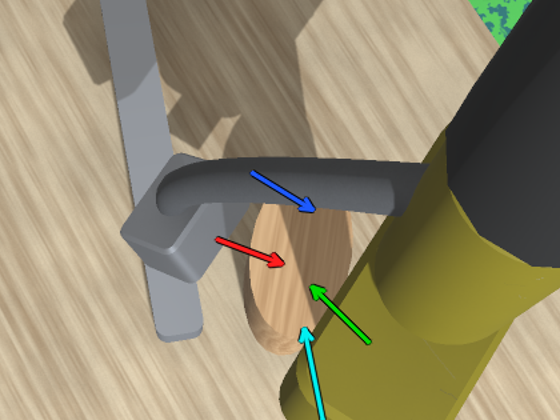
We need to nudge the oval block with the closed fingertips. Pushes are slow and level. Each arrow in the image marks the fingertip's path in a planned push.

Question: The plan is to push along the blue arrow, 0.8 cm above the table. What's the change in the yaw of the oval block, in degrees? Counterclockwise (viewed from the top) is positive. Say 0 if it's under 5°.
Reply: -19
